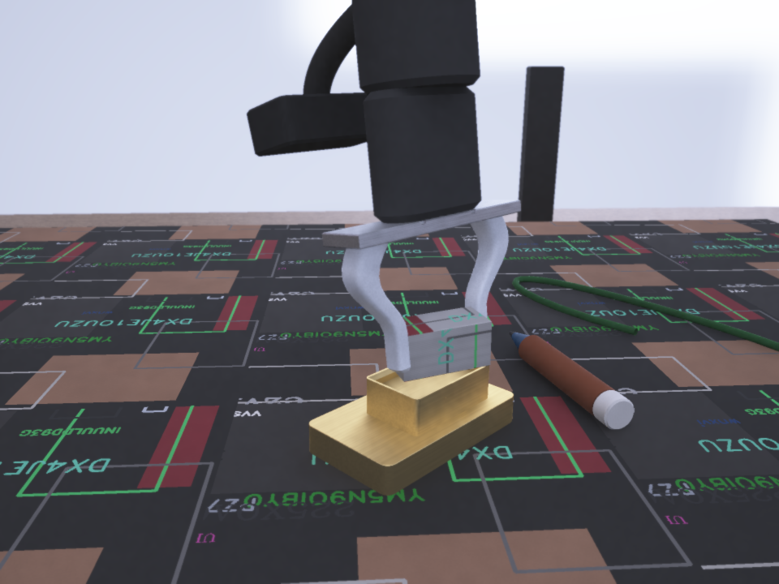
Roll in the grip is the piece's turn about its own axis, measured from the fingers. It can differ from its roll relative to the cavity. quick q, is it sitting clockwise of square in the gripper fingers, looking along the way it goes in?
yes
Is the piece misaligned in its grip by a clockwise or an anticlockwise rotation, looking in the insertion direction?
Clockwise
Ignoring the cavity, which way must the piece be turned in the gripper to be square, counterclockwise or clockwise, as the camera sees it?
It must be turned counterclockwise in the gripper.
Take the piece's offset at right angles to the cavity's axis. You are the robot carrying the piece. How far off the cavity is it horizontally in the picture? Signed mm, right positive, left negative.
+4.4 mm
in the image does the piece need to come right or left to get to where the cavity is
left
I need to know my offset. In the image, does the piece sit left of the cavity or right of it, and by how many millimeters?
Right of it, 4.4 mm
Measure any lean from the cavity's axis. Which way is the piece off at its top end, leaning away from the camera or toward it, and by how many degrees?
Toward the camera, 2°
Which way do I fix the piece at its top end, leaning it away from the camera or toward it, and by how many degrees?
Away from the camera, 2°
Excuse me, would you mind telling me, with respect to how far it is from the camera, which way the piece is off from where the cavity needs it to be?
Too near the camera
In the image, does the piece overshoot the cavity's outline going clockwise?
Yes.
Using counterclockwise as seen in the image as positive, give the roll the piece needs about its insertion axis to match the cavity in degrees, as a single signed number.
25
